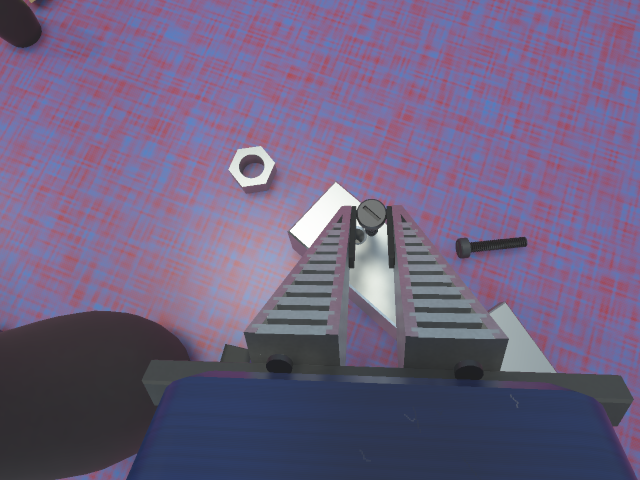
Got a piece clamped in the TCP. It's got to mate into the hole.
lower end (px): [371, 230]
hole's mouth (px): [357, 235]
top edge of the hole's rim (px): [357, 228]
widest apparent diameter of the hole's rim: 15 px
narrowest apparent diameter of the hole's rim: 14 px
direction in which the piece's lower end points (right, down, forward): [0.12, 0.14, 0.98]
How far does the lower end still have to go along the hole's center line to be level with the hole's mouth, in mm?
Unclear when looking along the axis: probably 0 to 15 mm. A side view would help.
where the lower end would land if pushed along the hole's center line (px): [368, 235]
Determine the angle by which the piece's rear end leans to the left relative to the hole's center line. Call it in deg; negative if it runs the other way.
6
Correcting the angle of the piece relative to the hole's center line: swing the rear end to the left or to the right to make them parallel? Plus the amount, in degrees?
6° right
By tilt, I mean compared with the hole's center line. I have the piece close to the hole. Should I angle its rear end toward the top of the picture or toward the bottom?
Top
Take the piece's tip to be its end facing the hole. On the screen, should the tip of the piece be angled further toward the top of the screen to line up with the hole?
No
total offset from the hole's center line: 5 mm
